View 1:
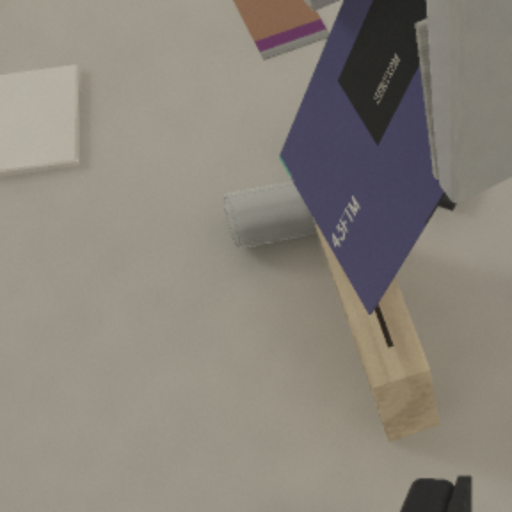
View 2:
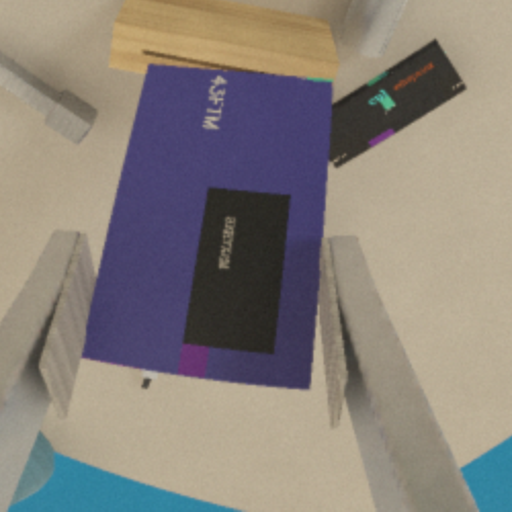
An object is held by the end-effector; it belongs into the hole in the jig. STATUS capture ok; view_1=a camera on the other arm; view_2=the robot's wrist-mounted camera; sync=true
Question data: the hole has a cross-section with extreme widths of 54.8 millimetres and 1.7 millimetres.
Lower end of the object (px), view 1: x=323, y=234
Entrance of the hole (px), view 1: x=362, y=267
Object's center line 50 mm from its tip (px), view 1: x=393, y=94
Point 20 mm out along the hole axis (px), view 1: x=351, y=224
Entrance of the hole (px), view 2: x=227, y=67
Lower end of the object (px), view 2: x=239, y=72
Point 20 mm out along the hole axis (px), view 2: x=224, y=99
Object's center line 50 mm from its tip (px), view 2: x=213, y=236
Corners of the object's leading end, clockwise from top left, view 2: x=153, y=63, x=328, y=78, x=328, y=80, x=153, y=65
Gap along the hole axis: 15.8 mm
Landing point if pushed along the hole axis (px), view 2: x=240, y=48
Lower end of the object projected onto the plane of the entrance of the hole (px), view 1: x=333, y=267
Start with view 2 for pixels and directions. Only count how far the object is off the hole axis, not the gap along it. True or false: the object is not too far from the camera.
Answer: True
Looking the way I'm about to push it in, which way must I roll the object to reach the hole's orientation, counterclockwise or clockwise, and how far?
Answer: Clockwise, 11°.
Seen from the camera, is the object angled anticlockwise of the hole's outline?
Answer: Yes
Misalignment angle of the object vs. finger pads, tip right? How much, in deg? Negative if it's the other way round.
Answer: +7
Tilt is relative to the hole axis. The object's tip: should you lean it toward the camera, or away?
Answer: away
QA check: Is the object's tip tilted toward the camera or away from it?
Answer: The tip is tilted 29° toward the camera.
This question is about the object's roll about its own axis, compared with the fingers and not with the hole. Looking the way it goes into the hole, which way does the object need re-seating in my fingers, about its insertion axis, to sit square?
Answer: Clockwise
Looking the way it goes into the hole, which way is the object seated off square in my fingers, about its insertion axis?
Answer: Counterclockwise
